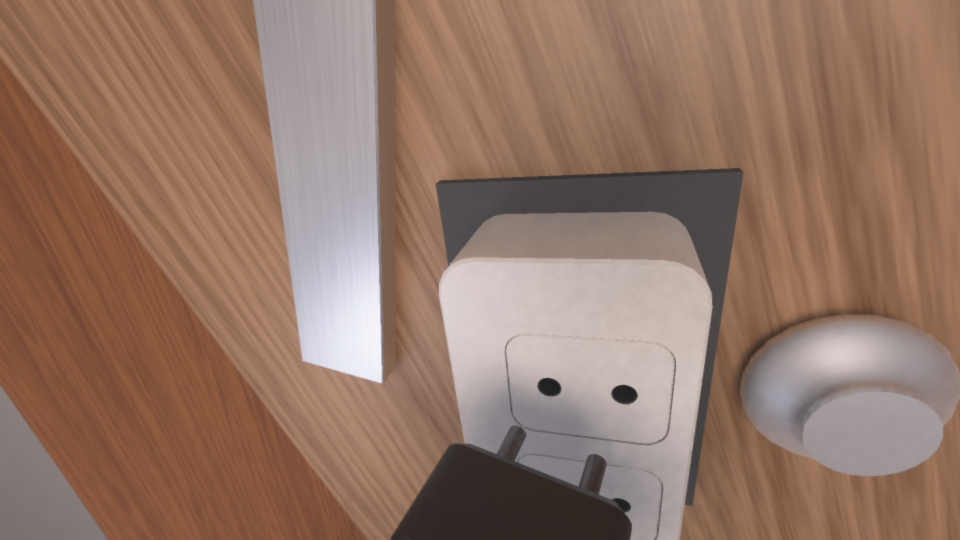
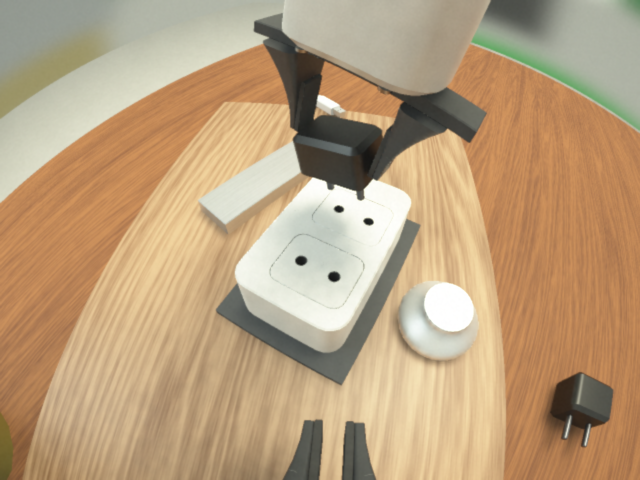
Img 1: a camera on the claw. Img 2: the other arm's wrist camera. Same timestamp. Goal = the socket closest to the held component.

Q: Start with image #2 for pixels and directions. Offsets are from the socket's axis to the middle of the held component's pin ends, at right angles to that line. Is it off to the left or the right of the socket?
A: left

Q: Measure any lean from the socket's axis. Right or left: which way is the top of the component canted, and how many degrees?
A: Left, 11.1 degrees

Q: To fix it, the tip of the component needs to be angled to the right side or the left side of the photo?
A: It needs to be angled to the left side.

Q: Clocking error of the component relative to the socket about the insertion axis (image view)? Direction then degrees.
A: CW 6.2 deg
